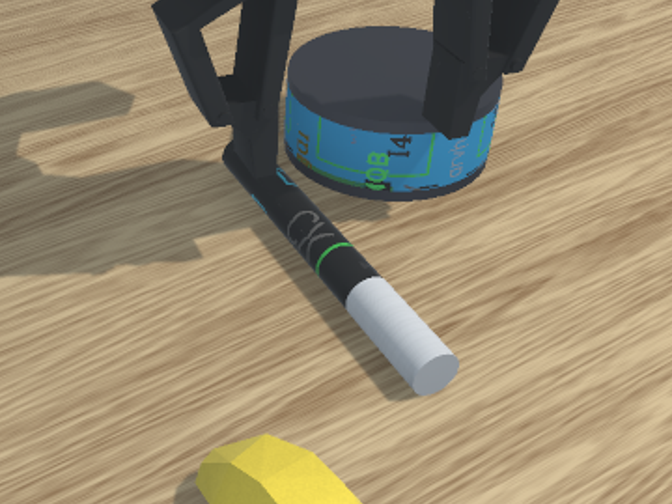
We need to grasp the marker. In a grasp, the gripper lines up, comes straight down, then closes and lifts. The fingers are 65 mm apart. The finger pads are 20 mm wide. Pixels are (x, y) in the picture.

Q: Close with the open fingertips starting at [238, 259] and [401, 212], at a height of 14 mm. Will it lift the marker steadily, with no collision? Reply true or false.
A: false
